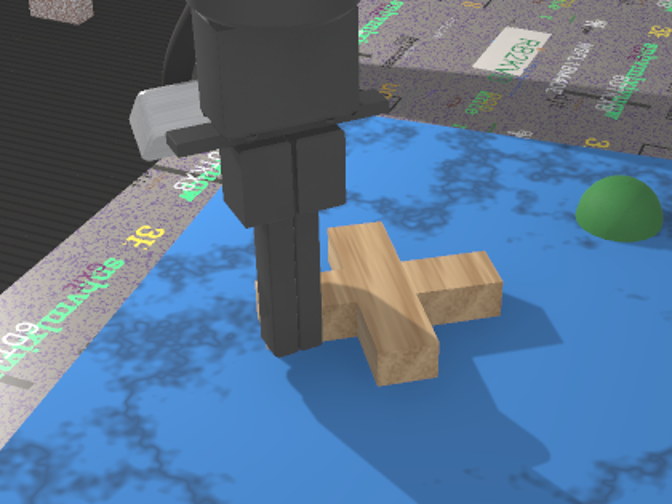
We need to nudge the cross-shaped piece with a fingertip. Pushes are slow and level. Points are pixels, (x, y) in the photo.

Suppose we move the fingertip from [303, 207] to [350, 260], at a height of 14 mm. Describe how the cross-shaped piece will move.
It slides along with almost no turn.
